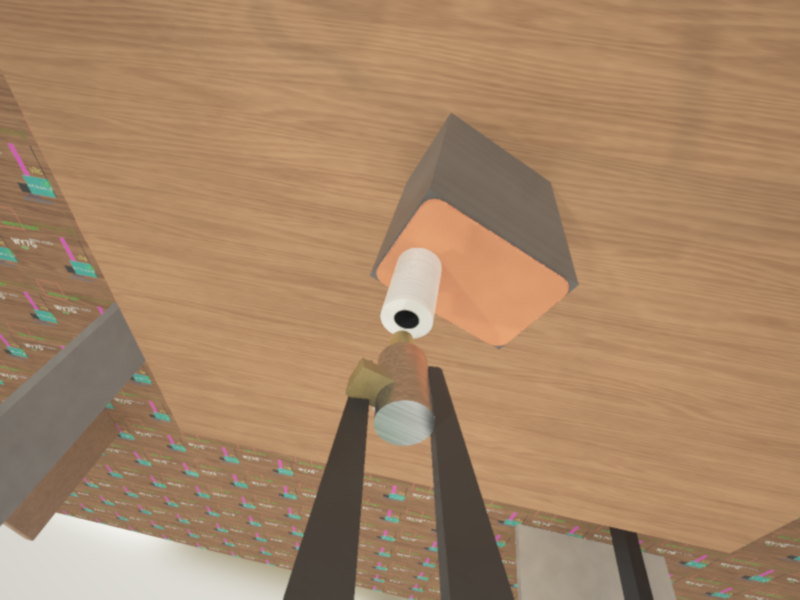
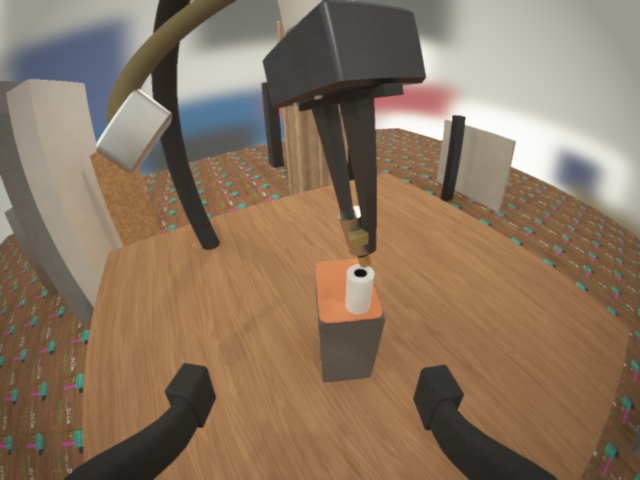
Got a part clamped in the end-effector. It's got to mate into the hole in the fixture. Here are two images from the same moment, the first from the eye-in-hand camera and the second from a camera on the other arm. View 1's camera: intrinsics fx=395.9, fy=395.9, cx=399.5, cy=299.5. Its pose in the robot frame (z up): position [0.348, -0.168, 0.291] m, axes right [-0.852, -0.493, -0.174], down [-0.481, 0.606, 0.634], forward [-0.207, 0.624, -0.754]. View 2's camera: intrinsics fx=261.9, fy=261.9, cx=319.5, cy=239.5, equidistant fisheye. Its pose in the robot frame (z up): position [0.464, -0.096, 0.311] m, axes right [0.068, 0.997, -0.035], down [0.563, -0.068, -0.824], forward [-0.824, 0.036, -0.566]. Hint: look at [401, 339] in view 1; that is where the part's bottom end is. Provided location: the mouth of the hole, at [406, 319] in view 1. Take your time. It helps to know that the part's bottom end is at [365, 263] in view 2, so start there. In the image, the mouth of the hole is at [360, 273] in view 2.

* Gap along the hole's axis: 8.2 mm
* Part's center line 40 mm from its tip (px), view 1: [403, 405]
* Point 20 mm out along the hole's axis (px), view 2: [362, 254]

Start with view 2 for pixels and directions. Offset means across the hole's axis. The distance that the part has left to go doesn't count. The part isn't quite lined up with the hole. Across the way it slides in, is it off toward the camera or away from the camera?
away
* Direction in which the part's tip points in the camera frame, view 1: [-0.01, -0.47, 0.88]
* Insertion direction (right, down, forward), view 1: [0.17, -0.63, 0.75]
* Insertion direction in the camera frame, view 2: [0.04, 0.82, 0.57]

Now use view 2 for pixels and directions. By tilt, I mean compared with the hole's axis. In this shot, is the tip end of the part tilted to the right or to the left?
It's tilted to the right.
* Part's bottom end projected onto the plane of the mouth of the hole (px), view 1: [405, 326]
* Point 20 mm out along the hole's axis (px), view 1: [398, 353]
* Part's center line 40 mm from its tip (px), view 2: [353, 222]
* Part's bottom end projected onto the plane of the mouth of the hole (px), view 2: [364, 271]
